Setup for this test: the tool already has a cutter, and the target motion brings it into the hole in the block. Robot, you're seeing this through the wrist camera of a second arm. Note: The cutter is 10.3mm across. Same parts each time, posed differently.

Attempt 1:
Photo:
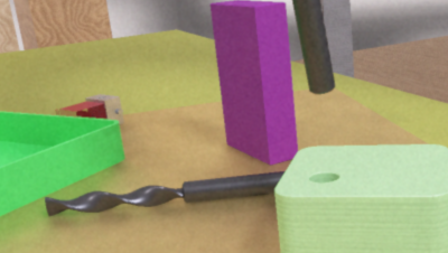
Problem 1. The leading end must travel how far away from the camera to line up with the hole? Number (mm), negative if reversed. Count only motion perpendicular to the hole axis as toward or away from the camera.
-23.7

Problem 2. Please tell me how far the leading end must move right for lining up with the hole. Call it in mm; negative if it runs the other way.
-1.8

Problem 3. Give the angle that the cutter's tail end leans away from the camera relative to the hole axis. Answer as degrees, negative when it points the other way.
-5
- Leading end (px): [322, 90]
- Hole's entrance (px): [324, 177]
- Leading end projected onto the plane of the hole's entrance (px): [327, 156]
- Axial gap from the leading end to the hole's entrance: 26.8 mm

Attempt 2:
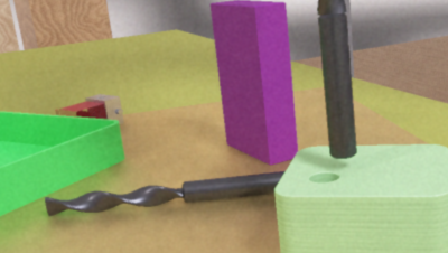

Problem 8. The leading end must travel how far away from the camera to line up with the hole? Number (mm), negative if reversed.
-7.6

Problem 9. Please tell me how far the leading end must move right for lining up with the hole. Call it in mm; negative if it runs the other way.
-7.7

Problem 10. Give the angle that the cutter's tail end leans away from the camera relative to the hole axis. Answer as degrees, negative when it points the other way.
+3
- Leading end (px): [343, 156]
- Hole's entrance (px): [324, 177]
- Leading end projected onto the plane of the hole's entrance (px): [344, 168]
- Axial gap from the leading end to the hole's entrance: 5.0 mm

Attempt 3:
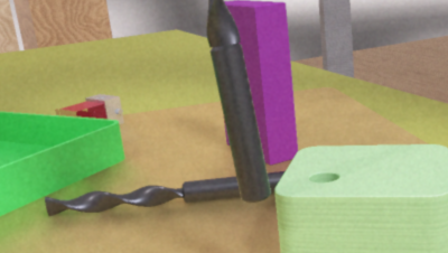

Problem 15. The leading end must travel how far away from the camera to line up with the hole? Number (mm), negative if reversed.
+17.8

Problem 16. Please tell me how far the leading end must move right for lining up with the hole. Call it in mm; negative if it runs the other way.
+24.3

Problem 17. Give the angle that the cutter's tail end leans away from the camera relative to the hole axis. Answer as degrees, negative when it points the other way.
+5
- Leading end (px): [256, 198]
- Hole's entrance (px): [324, 177]
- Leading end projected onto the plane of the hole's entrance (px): [256, 201]
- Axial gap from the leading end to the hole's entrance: 1.0 mm

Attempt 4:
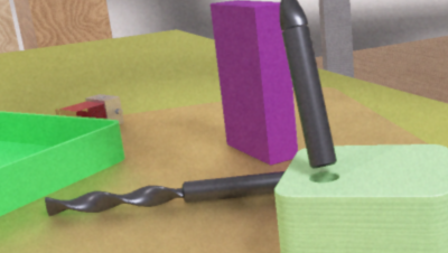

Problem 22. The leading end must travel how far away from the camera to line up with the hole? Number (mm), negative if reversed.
-2.5

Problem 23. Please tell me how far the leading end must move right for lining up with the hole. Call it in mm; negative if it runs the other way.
-0.2

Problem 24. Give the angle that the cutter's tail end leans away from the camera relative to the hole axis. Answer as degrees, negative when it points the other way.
+18
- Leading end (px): [324, 166]
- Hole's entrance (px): [324, 177]
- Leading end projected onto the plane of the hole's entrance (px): [324, 174]
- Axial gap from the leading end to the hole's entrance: 3.2 mm

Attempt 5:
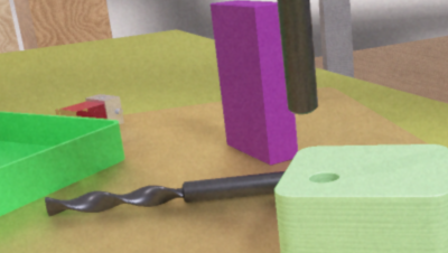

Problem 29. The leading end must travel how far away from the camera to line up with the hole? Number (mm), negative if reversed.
+10.3

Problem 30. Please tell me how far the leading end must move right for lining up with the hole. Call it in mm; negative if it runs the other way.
+5.5

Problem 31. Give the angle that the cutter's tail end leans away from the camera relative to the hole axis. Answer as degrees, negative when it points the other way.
-9
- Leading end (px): [303, 109]
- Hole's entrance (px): [324, 177]
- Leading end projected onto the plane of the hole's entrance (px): [309, 188]
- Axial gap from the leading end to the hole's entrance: 28.4 mm

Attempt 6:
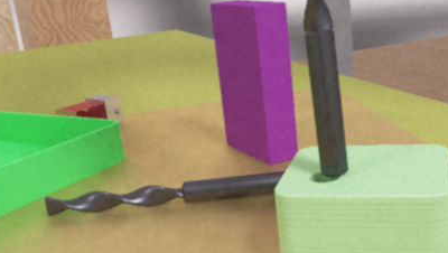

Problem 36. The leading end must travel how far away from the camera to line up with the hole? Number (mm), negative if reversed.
-1.7

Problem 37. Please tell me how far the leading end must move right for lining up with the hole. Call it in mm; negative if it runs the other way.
-4.1

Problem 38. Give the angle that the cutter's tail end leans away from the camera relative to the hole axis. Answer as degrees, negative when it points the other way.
+3
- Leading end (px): [335, 173]
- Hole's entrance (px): [324, 177]
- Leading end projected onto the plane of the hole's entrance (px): [335, 174]
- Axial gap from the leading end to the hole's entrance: 0.4 mm

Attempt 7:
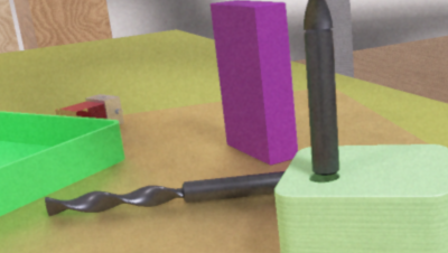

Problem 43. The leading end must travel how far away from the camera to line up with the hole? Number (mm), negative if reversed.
-3.1

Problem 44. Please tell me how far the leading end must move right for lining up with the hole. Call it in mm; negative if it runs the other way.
-0.9

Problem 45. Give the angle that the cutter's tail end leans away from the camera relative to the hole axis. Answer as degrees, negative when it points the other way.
+5
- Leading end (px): [326, 172]
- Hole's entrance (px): [324, 177]
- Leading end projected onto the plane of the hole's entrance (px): [326, 174]
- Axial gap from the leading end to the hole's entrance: 0.5 mm

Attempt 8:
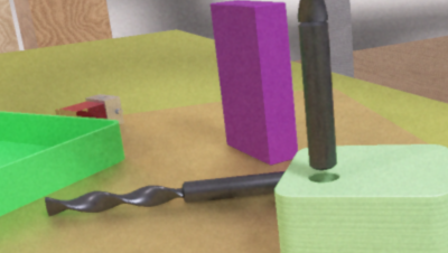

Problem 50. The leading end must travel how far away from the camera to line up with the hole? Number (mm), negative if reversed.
0.0

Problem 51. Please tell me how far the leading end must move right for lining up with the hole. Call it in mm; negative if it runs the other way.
0.0

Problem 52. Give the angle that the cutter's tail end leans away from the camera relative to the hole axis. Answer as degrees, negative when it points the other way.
0
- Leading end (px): [323, 166]
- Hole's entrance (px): [324, 177]
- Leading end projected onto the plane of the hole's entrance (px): [324, 177]
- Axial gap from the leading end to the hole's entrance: 4.0 mm
